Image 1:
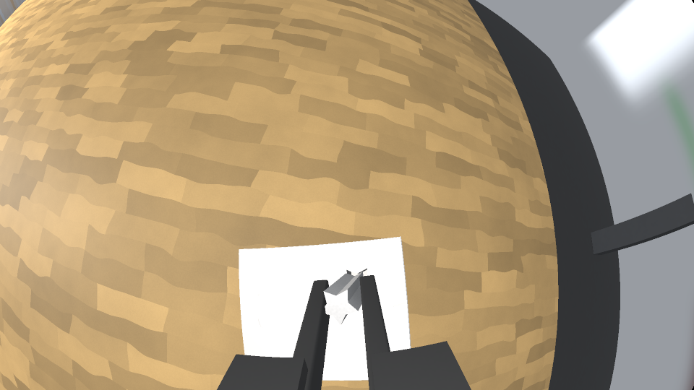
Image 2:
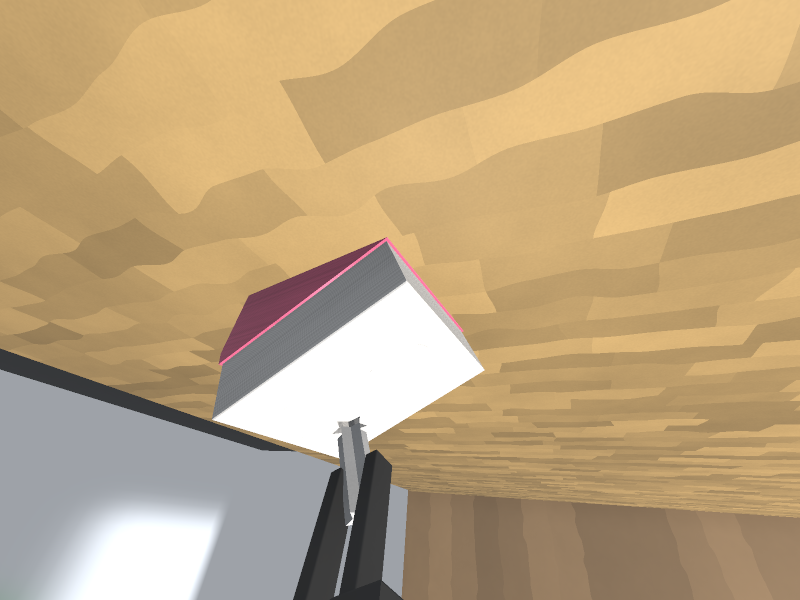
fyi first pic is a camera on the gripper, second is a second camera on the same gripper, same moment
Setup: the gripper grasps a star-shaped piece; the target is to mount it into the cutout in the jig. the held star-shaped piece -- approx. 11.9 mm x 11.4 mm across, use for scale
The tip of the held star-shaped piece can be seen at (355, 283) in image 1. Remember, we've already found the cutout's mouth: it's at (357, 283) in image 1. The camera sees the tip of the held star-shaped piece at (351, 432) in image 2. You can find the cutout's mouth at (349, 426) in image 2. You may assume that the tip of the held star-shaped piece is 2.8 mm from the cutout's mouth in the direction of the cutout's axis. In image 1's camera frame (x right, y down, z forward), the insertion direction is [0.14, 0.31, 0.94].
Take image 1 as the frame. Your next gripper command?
Tilt the star-shaped piece's tail end 4° right and 10° toward the top of the picture, pivoting on its tip. Shift the star-shaped piece 1 mm right. Then slide it straight in.
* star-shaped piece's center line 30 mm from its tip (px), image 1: (339, 304)
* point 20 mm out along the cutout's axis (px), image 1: (352, 285)
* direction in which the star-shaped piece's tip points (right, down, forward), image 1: [0.21, 0.13, 0.97]
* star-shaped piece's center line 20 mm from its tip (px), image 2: (358, 479)
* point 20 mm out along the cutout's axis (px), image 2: (357, 477)
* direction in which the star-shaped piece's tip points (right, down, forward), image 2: [-0.25, -0.48, 0.84]
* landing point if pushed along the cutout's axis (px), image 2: (350, 426)
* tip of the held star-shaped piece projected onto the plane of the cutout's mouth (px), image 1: (356, 283)
